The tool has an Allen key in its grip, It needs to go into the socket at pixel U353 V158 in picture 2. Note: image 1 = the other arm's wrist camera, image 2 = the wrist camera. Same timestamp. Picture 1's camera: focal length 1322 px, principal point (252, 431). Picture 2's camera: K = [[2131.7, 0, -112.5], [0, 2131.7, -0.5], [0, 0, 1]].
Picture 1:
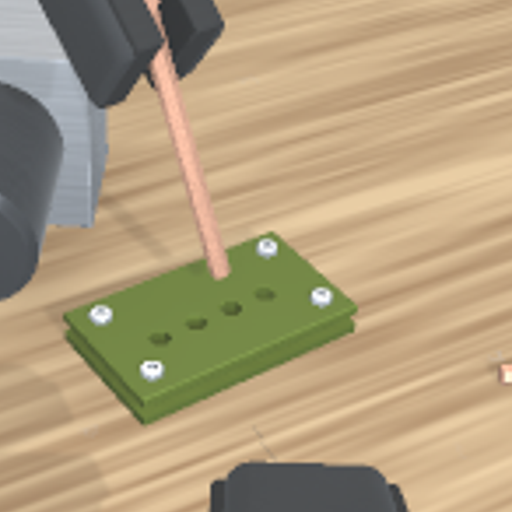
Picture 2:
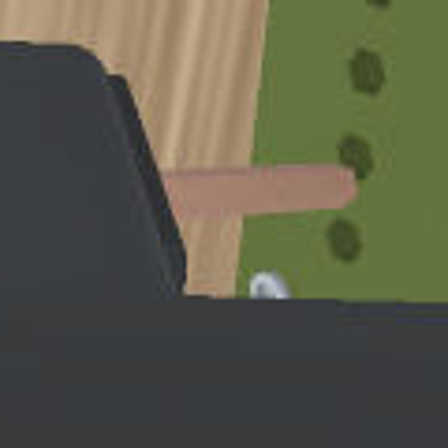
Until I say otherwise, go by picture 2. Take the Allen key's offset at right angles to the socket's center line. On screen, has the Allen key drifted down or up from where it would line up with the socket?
Down

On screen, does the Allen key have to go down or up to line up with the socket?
Up

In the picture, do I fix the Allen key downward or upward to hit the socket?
Fix it upward in the picture.

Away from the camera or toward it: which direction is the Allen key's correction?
Away from the camera.

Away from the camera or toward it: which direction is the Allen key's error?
Toward the camera.

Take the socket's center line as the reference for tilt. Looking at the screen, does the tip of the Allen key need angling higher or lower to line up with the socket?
Higher

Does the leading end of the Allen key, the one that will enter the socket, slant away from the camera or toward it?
away

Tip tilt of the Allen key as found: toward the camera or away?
As found, the tip is tilted 13° away from the camera.
